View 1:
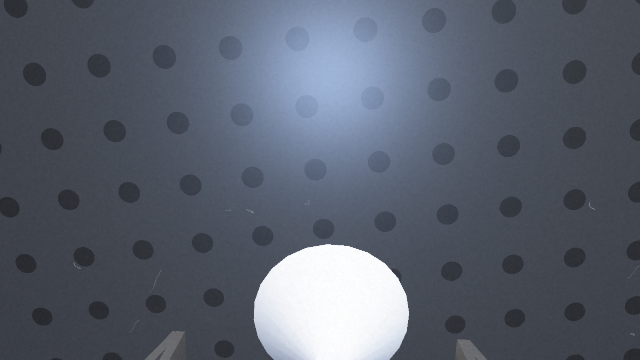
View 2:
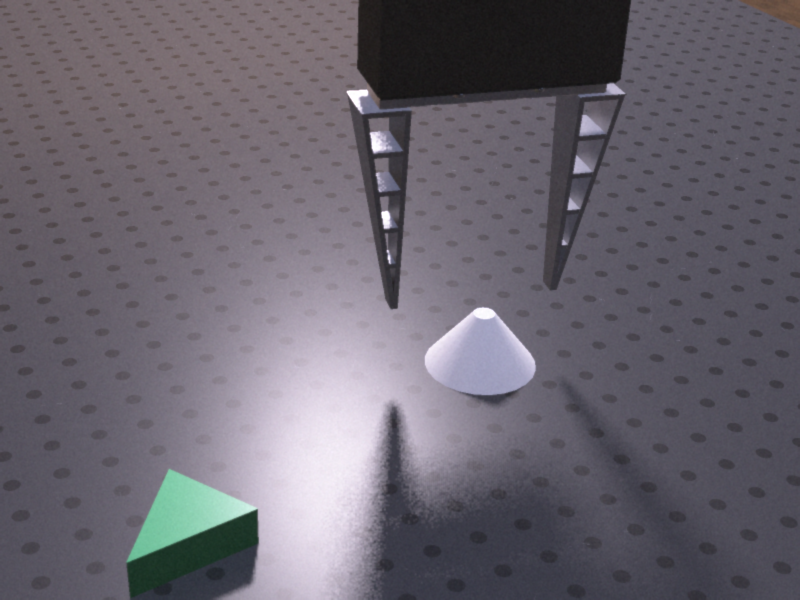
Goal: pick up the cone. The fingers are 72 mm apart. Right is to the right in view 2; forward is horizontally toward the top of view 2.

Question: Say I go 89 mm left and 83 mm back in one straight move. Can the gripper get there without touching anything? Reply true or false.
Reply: true
